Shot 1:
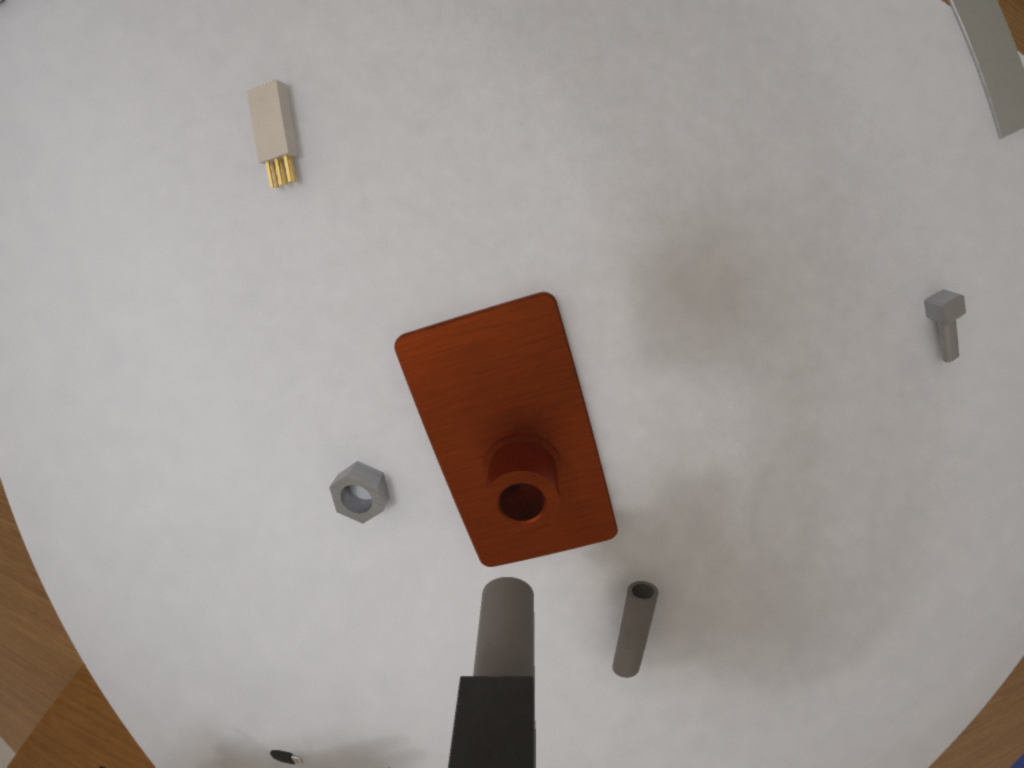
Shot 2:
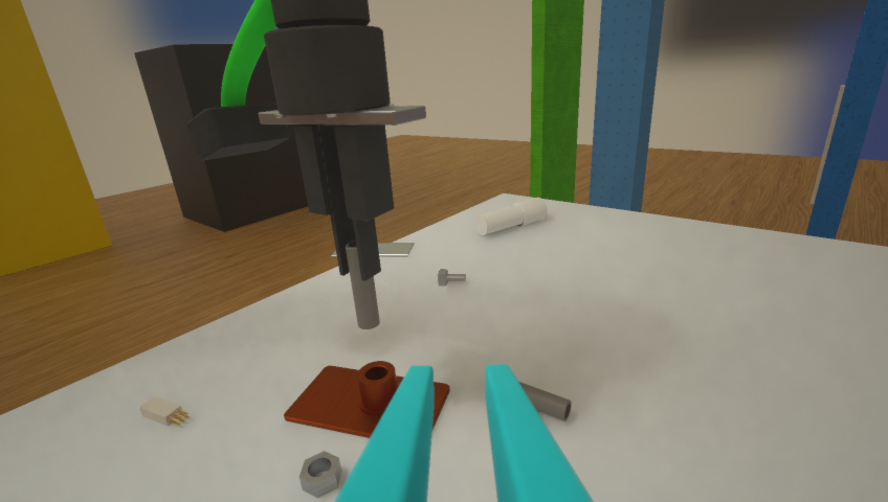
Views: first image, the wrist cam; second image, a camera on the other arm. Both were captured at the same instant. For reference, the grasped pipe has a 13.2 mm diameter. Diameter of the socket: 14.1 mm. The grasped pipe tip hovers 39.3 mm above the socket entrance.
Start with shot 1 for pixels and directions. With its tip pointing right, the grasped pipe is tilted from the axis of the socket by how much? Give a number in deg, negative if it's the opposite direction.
0.0
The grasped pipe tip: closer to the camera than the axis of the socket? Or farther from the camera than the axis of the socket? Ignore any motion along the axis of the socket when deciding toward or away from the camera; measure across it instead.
farther
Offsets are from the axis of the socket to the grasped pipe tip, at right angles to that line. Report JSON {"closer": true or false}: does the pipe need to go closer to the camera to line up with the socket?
{"closer": true}
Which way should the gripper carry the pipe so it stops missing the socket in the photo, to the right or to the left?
It should carry it to the right.
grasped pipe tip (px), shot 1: (508, 595)
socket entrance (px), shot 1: (521, 504)
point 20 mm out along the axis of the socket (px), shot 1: (521, 541)
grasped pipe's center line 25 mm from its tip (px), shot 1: (504, 670)
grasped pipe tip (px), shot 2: (368, 323)
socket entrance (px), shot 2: (376, 372)
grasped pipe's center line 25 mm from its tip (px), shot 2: (363, 286)
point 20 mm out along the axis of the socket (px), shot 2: (372, 346)
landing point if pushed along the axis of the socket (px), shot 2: (376, 376)
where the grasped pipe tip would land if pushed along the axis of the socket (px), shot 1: (512, 512)
